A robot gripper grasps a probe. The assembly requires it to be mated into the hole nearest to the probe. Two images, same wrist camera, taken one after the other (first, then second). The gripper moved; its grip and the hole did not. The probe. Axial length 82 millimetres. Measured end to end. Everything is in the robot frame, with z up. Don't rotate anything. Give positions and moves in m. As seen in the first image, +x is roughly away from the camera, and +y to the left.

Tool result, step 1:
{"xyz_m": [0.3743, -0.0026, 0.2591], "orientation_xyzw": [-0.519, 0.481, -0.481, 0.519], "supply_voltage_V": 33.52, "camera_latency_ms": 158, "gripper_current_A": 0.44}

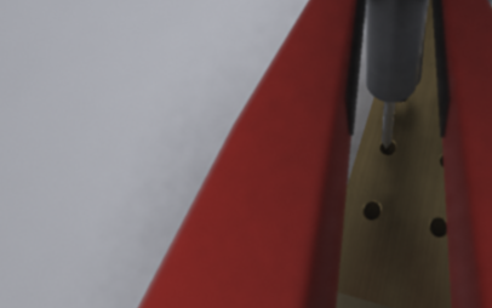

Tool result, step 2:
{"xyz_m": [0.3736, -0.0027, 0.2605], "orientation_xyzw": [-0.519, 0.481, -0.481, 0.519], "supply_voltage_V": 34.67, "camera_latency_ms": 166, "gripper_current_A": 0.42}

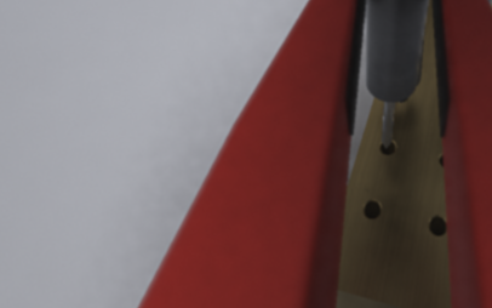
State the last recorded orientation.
[-0.519, 0.481, -0.481, 0.519]
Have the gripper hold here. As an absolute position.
[0.3736, -0.0027, 0.2605]
